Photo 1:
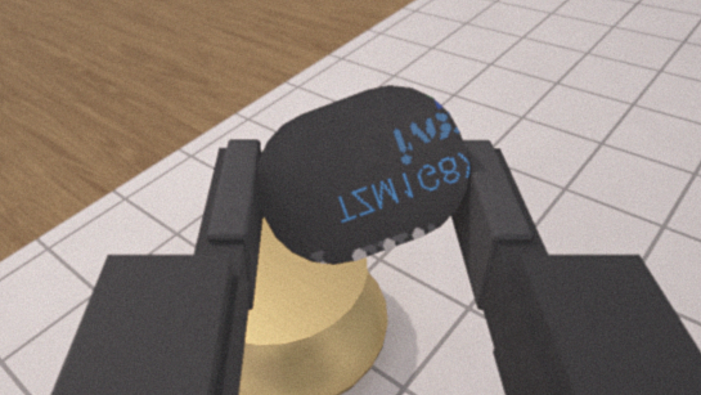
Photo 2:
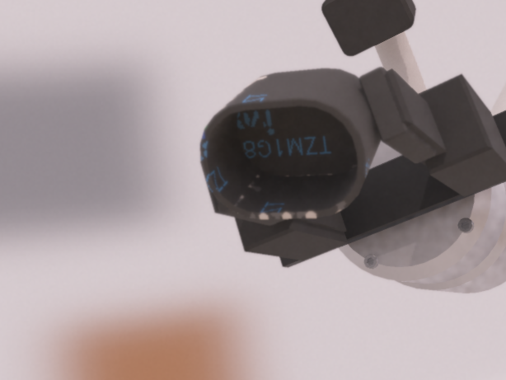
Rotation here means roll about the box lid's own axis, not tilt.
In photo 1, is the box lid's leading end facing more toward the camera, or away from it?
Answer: Away
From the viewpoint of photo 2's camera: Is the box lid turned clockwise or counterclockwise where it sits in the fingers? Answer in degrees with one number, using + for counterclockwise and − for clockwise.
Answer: -20.5
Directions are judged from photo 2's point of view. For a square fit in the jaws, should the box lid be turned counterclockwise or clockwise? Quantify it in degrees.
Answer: 20.5° counterclockwise
